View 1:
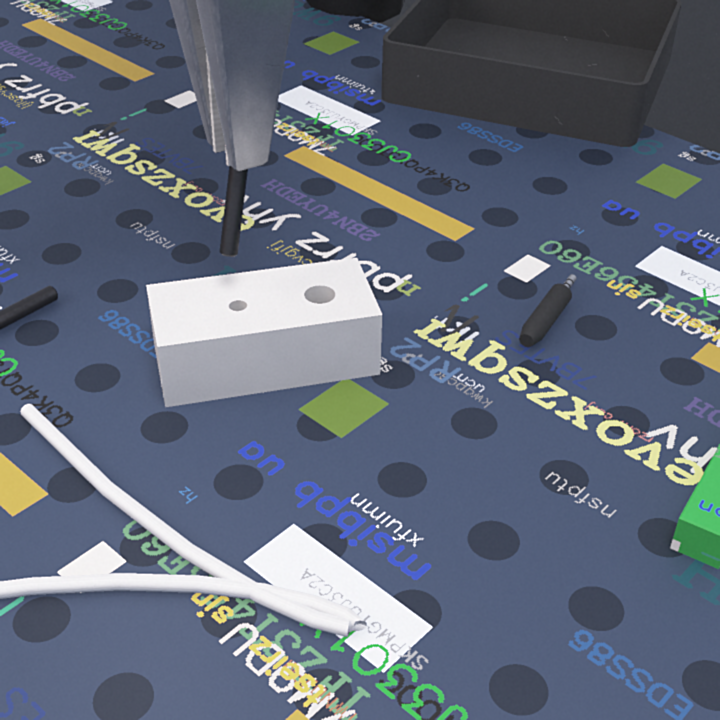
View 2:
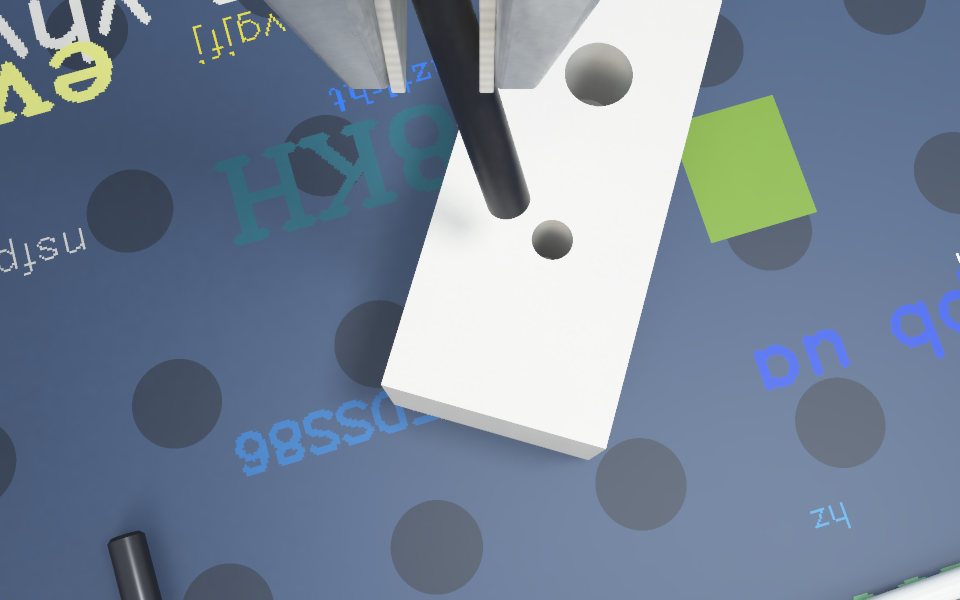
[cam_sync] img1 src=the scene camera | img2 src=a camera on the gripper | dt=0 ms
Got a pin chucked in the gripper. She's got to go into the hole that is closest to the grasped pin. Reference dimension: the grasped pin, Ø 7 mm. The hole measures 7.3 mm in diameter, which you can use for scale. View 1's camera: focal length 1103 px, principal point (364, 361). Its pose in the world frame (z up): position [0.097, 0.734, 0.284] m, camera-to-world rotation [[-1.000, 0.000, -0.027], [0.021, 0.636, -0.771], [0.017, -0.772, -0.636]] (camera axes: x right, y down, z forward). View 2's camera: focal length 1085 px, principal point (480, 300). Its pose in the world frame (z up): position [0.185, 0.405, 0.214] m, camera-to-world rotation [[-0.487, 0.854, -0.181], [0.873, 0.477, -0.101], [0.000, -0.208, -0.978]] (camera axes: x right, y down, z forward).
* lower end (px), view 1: (228, 254)
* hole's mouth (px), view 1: (237, 305)
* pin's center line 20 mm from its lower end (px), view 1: (234, 203)
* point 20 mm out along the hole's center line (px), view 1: (234, 262)
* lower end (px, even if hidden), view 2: (509, 203)
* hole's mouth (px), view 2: (552, 239)
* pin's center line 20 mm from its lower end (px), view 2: (483, 126)
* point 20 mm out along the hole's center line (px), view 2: (560, 206)
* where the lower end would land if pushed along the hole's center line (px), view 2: (506, 234)
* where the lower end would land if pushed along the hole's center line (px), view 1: (231, 294)
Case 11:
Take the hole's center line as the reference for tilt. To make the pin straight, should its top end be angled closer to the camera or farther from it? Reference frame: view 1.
It should be angled closer to the camera.
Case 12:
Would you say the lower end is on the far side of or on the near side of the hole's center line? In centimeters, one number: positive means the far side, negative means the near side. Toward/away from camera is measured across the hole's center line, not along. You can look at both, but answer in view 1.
0.78
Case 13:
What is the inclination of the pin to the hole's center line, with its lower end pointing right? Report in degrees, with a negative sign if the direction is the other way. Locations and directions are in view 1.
-10
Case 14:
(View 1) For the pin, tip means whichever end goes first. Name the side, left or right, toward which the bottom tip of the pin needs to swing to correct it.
right
